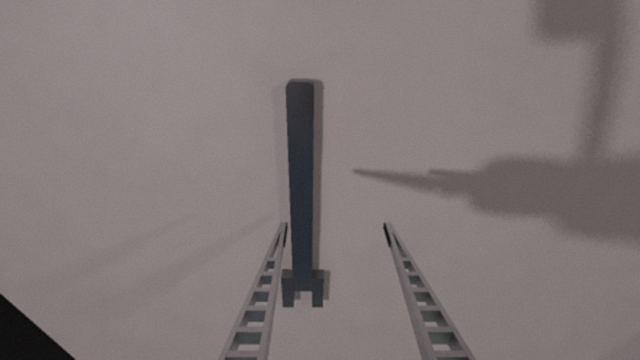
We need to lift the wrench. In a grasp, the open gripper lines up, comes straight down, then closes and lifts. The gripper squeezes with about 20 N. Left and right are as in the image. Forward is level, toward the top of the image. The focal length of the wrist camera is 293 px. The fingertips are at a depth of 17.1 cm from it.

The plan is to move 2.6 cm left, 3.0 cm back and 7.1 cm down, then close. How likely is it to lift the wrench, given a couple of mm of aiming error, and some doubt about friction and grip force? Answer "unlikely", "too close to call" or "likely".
too close to call
